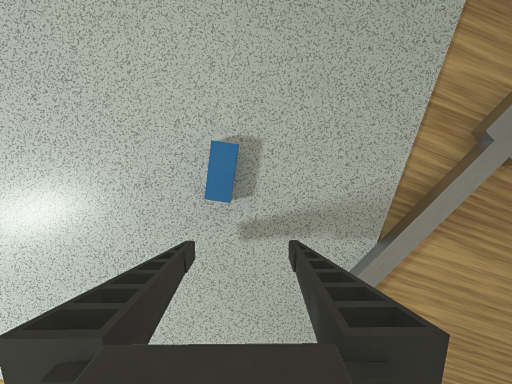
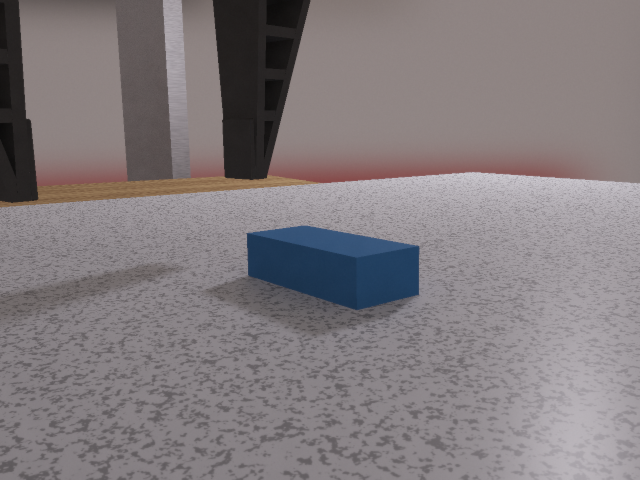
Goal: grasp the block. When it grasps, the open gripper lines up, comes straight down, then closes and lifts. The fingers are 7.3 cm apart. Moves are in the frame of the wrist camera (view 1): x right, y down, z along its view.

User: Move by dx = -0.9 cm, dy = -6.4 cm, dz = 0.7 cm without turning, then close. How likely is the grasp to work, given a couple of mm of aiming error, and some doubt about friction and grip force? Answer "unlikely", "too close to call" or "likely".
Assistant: likely
